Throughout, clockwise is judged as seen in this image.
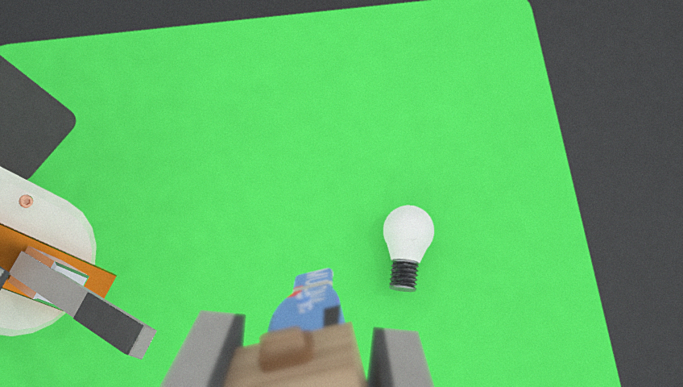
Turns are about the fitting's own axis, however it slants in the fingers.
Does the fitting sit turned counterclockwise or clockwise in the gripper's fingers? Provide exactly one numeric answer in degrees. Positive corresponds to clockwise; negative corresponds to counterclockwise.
-20
